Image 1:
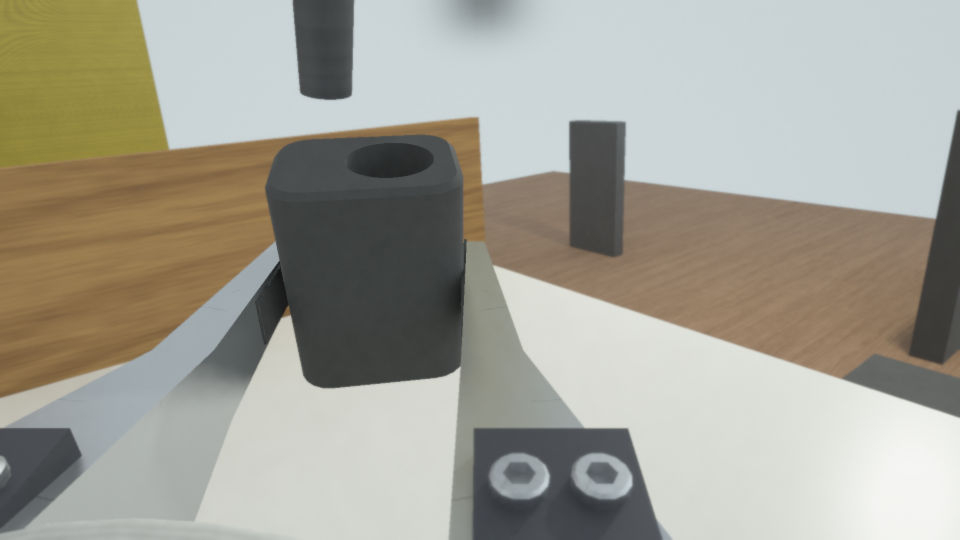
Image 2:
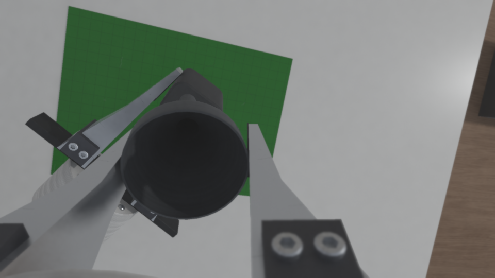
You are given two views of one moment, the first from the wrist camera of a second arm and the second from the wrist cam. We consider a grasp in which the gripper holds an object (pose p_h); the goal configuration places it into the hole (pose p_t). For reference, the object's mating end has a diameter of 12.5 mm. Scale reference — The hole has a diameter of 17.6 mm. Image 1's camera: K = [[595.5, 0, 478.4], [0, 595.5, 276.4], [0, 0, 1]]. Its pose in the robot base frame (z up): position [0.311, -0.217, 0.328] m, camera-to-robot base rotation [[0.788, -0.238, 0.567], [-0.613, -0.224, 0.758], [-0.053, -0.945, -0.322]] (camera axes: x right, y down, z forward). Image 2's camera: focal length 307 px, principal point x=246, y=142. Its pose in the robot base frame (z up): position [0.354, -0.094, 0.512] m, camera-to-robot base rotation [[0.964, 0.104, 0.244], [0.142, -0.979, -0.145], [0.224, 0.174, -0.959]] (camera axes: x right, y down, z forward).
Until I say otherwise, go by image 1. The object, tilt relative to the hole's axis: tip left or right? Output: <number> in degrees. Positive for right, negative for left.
-6
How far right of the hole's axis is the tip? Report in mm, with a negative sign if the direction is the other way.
-11
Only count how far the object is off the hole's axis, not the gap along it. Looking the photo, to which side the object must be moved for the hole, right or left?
Right
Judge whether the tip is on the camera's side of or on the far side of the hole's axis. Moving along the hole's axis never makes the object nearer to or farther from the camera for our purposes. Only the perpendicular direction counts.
far side
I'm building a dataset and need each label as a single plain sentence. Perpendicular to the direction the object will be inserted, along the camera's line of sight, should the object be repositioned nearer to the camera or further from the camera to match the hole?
It should be repositioned nearer to the camera.
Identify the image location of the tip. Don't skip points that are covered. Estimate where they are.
x=326, y=92
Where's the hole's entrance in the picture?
x=389, y=159
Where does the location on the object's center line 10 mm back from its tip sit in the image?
x=324, y=38
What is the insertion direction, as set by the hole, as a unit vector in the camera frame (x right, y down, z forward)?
[-0.01, 0.83, 0.56]
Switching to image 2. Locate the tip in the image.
x=187, y=102
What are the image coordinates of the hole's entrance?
x=197, y=116
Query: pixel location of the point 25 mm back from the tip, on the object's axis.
x=187, y=116
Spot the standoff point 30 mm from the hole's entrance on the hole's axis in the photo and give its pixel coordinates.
x=193, y=134
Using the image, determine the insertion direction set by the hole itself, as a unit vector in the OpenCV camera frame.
[-0.07, -0.40, 0.91]
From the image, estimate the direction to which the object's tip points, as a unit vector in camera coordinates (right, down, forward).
[-0.17, -0.42, 0.89]
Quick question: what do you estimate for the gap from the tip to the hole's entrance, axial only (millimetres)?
11
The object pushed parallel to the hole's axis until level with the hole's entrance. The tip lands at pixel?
x=189, y=97
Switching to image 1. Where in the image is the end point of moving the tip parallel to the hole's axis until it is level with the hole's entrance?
x=333, y=147
